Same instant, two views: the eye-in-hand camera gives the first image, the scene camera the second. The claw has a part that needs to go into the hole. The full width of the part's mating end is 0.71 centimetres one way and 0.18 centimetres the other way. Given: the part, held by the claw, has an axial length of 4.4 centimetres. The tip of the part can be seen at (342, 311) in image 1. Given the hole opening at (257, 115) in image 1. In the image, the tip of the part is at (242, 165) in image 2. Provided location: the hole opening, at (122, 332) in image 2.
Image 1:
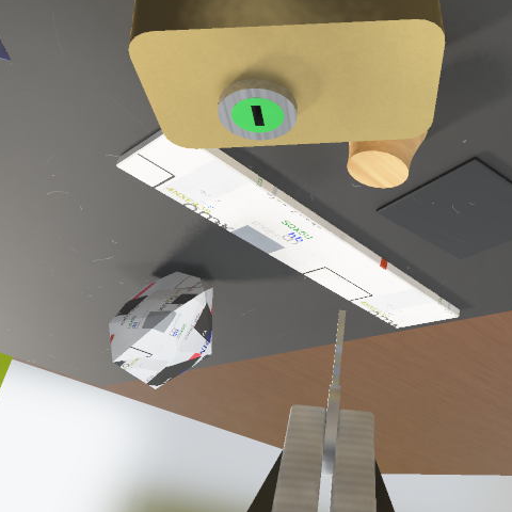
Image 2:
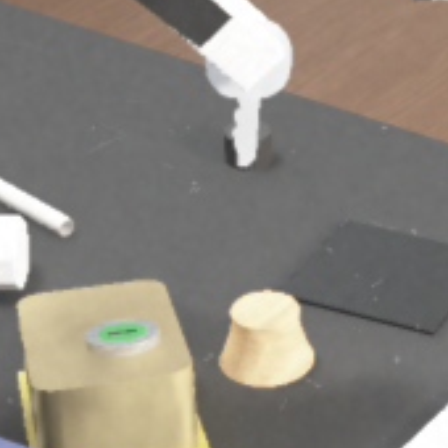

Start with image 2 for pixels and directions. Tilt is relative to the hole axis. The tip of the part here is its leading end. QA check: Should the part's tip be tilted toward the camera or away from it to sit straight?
The tip should be tilted 7.6° toward the camera.
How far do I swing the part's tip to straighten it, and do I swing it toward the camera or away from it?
7.6°, toward the camera
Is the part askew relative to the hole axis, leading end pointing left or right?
Left
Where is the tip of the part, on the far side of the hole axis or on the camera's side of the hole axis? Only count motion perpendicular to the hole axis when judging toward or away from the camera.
Far side
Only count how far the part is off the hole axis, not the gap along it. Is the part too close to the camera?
No.
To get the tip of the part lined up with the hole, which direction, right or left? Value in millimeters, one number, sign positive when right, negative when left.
-36.1
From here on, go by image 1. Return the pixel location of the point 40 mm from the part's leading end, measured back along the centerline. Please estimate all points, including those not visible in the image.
(327, 459)
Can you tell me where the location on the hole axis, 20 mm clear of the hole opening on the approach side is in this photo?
(256, 182)
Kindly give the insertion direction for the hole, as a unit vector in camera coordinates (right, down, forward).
[-0.05, -0.90, 0.43]
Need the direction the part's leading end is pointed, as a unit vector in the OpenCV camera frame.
[0.09, -0.94, 0.33]
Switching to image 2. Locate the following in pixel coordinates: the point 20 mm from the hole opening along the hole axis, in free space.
(115, 264)
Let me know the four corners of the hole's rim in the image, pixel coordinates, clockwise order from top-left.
(107, 332), (135, 328), (136, 331), (108, 335)
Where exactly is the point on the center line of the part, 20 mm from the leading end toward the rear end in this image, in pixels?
(246, 100)
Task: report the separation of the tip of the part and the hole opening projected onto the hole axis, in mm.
38.0 mm
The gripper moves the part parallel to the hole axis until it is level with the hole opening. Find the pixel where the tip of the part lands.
(251, 289)
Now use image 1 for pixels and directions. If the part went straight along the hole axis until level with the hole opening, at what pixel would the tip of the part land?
(336, 196)
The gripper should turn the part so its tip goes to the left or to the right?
So the tip goes to the left.
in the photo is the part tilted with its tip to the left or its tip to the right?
right
